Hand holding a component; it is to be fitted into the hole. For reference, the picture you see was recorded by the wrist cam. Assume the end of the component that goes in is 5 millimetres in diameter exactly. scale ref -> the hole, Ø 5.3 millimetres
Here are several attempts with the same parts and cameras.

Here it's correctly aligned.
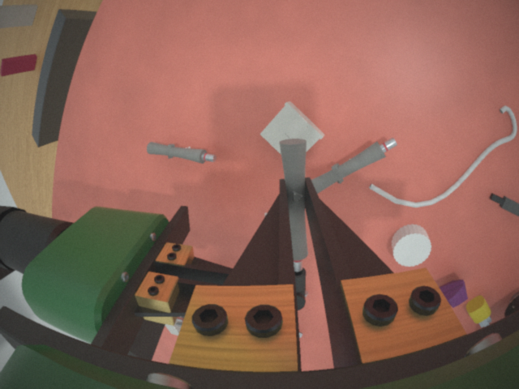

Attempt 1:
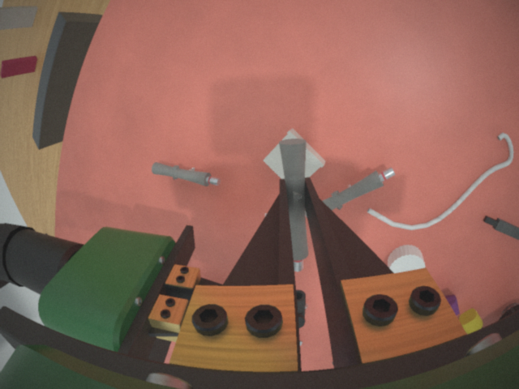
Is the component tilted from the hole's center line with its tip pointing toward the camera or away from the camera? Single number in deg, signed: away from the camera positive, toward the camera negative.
0
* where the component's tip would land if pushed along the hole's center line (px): (297, 295)
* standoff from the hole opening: 19 mm

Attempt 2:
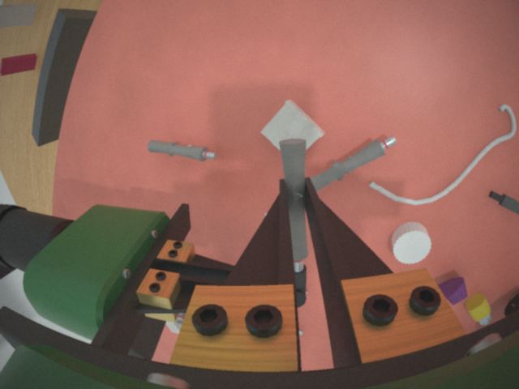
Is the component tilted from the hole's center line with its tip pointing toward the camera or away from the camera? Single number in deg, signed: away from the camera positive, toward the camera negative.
0
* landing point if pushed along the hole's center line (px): (297, 270)
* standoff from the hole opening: 1 mm

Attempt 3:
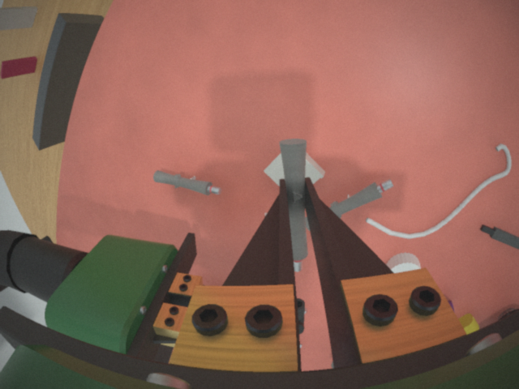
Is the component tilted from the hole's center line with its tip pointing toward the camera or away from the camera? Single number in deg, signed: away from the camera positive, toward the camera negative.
0
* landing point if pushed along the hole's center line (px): (297, 304)
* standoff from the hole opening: 26 mm

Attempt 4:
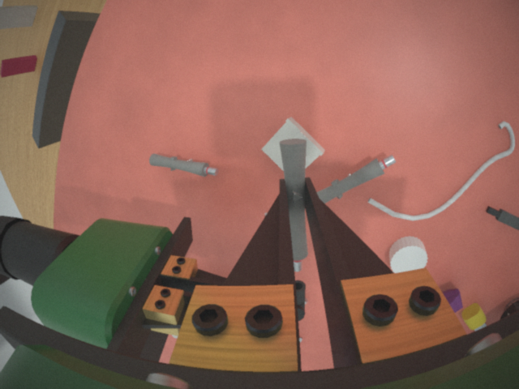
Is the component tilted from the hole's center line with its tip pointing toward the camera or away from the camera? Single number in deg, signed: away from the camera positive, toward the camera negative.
0
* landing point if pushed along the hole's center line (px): (297, 285)
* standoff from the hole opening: 12 mm

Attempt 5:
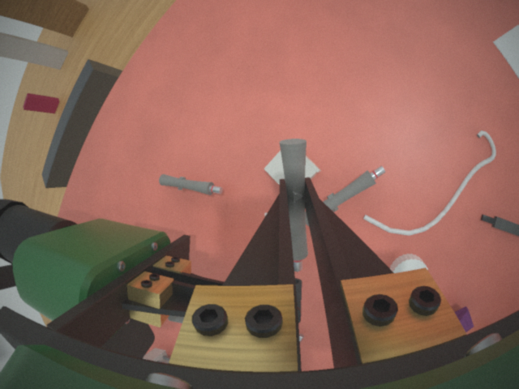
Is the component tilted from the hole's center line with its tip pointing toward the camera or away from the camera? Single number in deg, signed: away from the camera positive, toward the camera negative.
+20
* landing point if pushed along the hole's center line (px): (297, 280)
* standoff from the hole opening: 6 mm

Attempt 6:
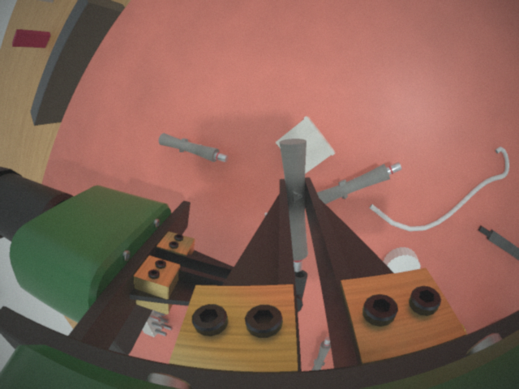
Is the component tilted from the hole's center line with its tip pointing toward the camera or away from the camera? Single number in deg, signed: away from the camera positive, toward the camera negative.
+7
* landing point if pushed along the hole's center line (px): (295, 276)
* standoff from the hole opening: 5 mm

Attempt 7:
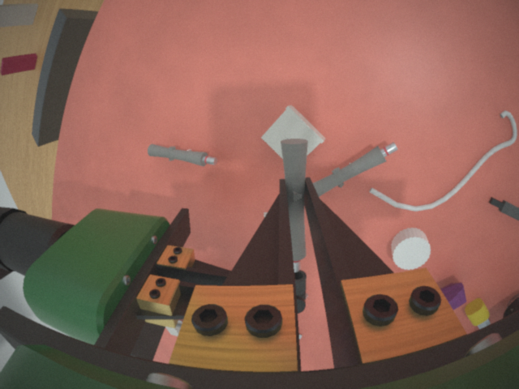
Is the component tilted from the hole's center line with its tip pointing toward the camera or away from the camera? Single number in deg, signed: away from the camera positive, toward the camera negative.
0
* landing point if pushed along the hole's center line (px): (295, 275)
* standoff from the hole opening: 4 mm
